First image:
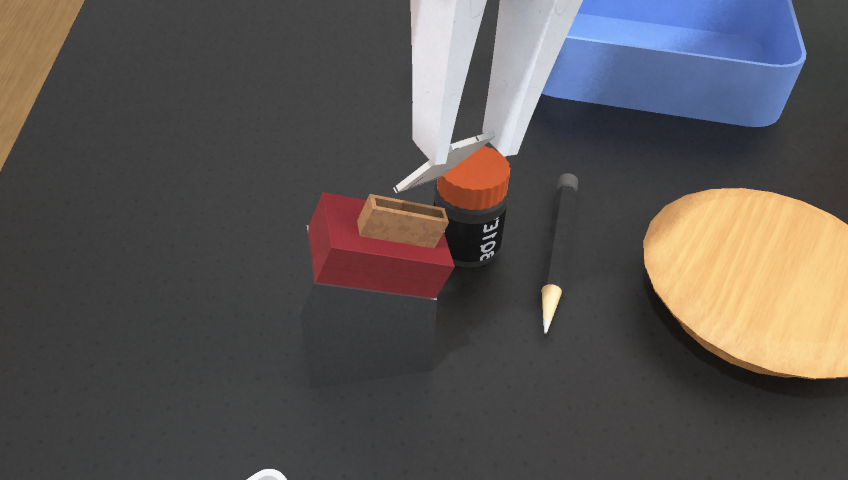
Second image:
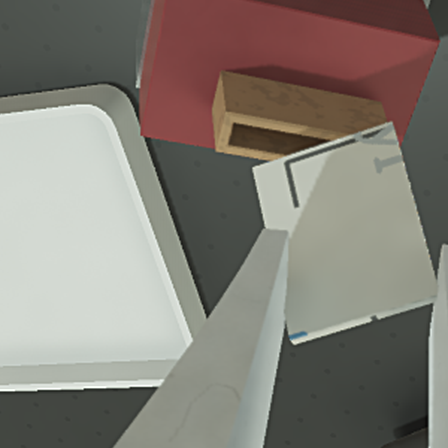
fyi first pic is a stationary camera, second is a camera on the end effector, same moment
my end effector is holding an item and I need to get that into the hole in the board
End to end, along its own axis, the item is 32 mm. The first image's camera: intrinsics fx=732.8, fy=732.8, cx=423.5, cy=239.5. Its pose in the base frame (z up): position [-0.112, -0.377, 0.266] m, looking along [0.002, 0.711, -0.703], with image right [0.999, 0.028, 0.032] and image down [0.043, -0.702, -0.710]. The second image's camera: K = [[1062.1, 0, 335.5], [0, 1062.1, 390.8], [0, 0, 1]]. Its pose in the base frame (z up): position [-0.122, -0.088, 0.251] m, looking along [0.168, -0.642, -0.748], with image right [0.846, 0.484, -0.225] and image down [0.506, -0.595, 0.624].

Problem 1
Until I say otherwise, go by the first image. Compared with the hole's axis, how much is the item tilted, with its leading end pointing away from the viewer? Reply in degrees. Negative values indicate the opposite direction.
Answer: +13
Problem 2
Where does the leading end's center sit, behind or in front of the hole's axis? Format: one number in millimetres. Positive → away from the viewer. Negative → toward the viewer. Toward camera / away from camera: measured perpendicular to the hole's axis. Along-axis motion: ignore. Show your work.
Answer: The first image: leading end at (416, 182), hole at (410, 207)
The second image: leading end at (322, 147), hole at (305, 148)
Let g be the gap along the axis, d the offset away from the first image's camera, and s the offset to the right in the first image
s ≈ -1.9 mm
In the first image it looks 9.0 mm out along the axis: 0.82 g + 0.57 d = 9.0
In the second image it looks 0.4 mm out along the axis: 0.55 g - 0.5 d + 0.67 s = 0.4
Solving: g = 7.5 mm, d = 4.9 mm
Final answer: +4.9
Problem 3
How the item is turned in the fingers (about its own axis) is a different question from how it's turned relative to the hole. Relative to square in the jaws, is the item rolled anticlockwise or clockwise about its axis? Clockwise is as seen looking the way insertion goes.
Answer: Anticlockwise
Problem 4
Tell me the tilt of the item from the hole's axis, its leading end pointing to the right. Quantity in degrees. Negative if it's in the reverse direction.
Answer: -19
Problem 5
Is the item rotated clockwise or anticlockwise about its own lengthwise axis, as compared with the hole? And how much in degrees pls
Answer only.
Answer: Anticlockwise, 34°
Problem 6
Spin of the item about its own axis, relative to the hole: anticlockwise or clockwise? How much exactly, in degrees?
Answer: Anticlockwise, 34°
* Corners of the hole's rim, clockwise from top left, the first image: (375, 197), (441, 209), (444, 218), (377, 205)
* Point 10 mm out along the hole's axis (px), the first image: (421, 186)
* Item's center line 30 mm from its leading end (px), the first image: (470, 142)
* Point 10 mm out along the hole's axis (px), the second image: (312, 181)
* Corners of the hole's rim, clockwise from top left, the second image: (233, 123), (382, 150), (374, 171), (227, 145)
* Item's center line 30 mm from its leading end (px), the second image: (362, 308)
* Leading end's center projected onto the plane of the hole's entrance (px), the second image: (317, 122)
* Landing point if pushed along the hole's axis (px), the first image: (408, 198)
